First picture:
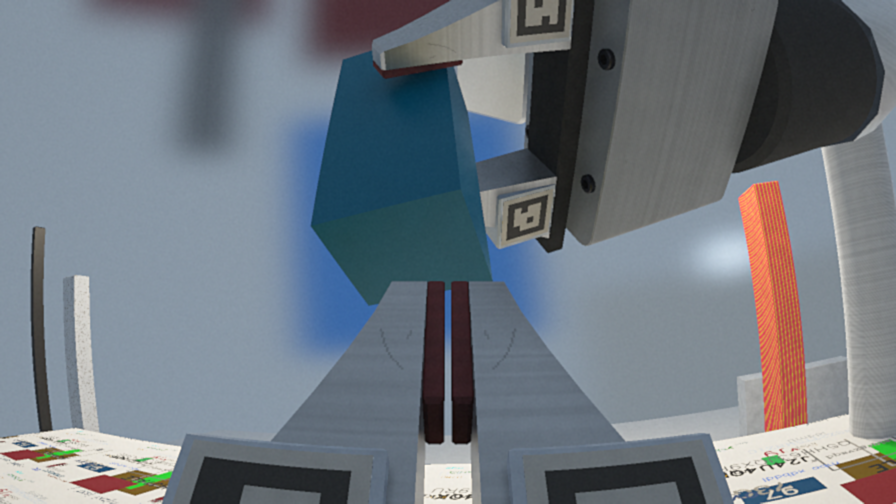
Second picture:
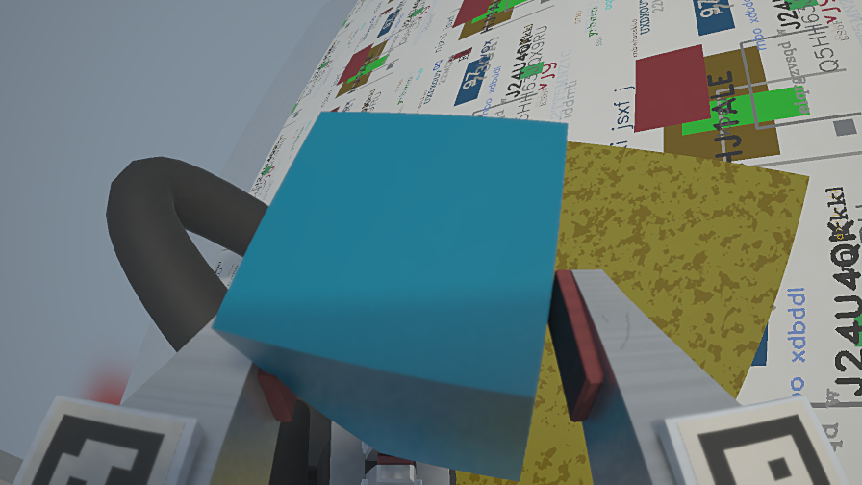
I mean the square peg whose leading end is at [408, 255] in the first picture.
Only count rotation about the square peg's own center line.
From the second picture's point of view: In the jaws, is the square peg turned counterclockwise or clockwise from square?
clockwise

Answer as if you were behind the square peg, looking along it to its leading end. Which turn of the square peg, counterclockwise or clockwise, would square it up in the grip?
counterclockwise
